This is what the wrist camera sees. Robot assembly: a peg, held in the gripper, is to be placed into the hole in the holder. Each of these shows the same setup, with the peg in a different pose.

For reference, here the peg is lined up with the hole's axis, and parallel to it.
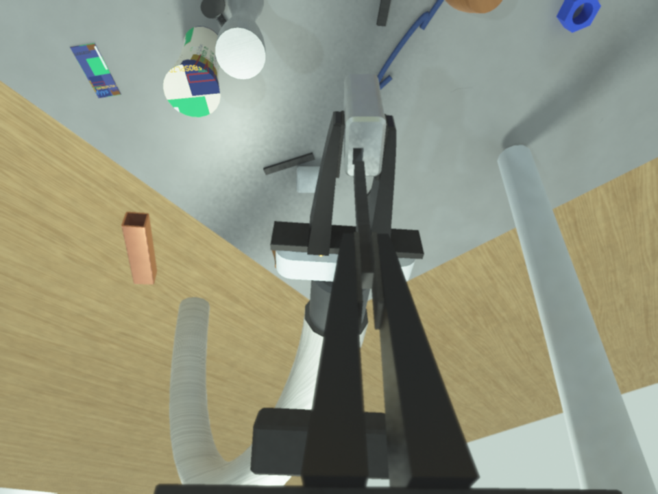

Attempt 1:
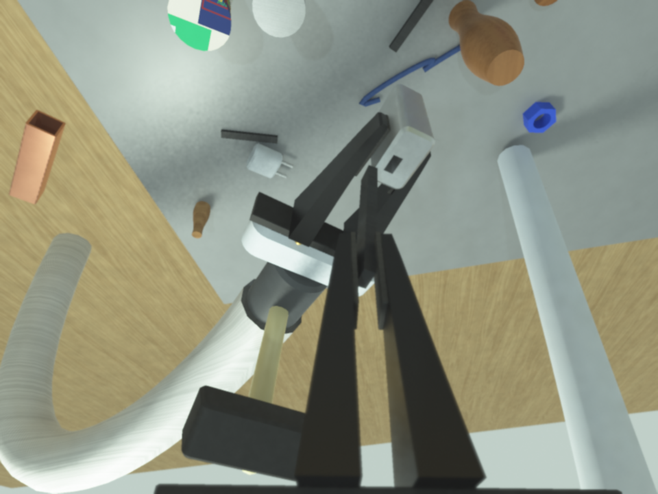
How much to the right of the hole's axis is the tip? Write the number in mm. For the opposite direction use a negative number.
-11.9
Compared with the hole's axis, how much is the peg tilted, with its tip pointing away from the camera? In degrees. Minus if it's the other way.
+2
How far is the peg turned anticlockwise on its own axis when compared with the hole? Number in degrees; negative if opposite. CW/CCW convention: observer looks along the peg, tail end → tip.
+6
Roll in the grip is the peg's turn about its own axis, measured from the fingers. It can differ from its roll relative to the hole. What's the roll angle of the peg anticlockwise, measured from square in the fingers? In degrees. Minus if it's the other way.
-20
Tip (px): (369, 174)
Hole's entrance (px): (393, 164)

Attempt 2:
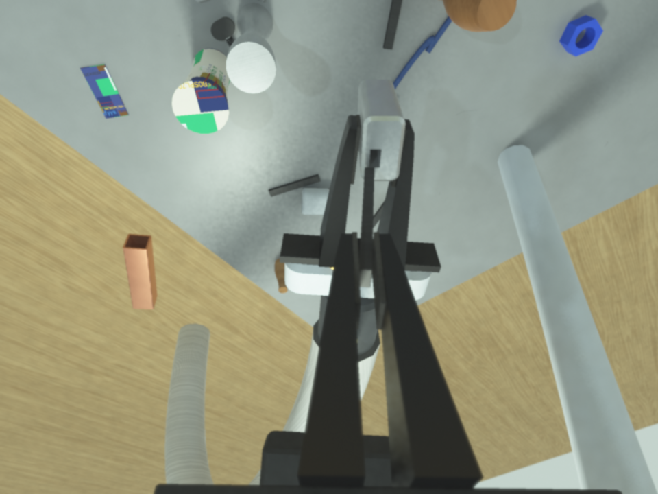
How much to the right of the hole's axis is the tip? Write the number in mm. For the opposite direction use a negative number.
-4.0
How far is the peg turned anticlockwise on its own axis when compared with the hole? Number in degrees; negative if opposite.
0
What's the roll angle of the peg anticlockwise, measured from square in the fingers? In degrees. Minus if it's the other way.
0
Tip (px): (369, 175)
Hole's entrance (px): (375, 158)

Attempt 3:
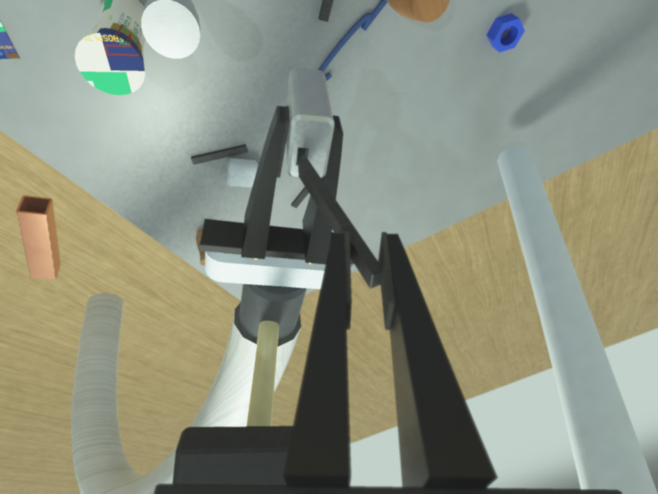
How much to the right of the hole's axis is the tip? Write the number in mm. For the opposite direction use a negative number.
-0.3
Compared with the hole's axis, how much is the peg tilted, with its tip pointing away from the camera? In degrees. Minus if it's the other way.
-5
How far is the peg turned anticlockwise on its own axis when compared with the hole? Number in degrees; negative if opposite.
+9
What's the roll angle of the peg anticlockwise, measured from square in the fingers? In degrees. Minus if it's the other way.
-1
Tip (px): (302, 167)
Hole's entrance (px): (302, 156)

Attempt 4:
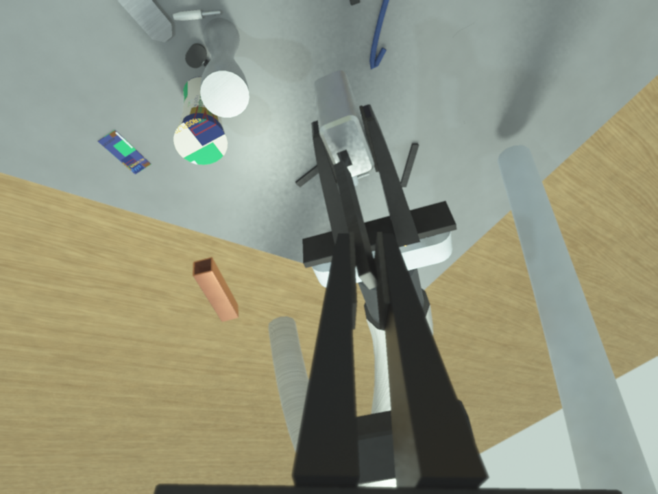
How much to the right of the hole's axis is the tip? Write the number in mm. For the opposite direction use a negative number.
-1.9
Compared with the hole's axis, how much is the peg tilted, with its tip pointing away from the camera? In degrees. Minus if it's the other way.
0
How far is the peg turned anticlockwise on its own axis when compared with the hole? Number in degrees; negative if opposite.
+8
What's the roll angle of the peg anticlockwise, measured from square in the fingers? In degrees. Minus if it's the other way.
+29
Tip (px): (342, 169)
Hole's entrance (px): (344, 159)

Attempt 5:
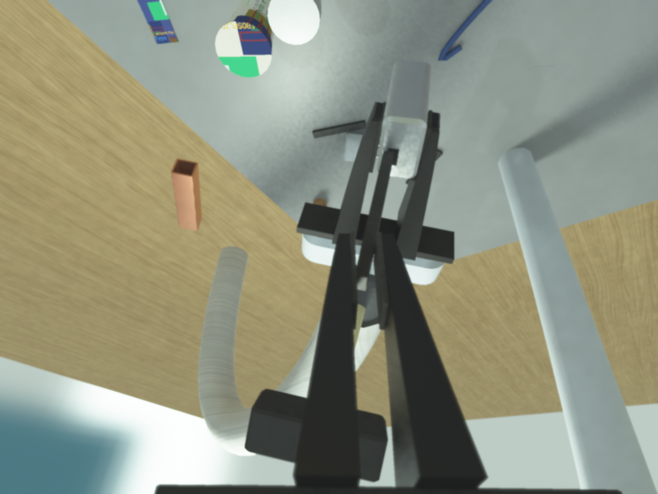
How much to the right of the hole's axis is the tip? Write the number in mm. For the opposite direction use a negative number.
-1.9
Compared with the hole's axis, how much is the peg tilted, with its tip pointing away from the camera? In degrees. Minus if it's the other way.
-1
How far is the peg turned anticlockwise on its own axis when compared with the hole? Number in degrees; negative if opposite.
+1
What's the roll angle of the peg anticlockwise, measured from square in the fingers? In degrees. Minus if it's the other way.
+1
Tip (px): (387, 159)
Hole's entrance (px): (392, 157)

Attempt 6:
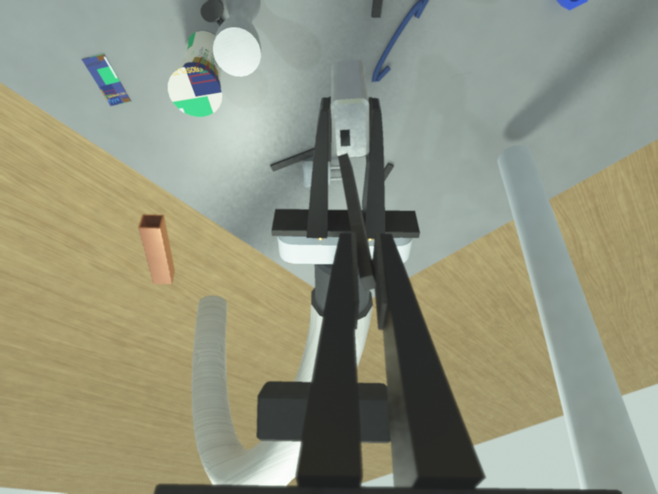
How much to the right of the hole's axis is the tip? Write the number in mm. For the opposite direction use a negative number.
-0.3
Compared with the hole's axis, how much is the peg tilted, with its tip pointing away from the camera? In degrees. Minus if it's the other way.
-5
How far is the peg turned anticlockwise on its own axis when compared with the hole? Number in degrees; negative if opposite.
+13
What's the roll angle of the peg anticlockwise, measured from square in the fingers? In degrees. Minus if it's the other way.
+17
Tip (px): (345, 161)
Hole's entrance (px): (345, 138)

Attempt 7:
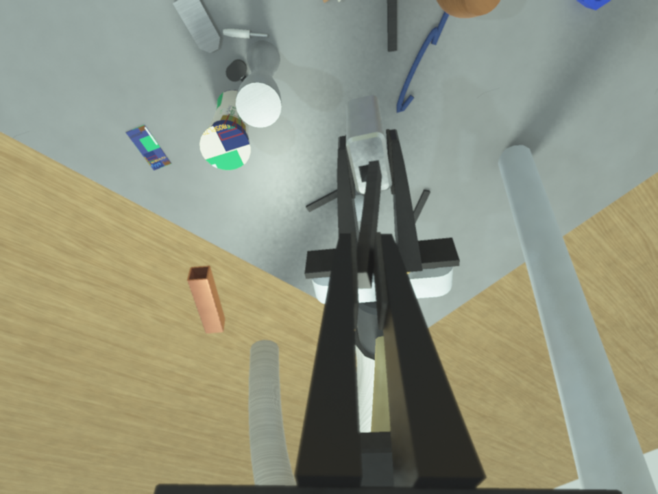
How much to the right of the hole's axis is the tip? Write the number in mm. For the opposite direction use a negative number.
+5.4
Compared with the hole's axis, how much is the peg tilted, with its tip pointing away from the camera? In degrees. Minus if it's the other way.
-4
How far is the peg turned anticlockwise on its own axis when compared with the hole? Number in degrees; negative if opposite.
+1
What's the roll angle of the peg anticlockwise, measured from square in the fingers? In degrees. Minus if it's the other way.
+14
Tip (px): (375, 168)
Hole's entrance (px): (365, 173)
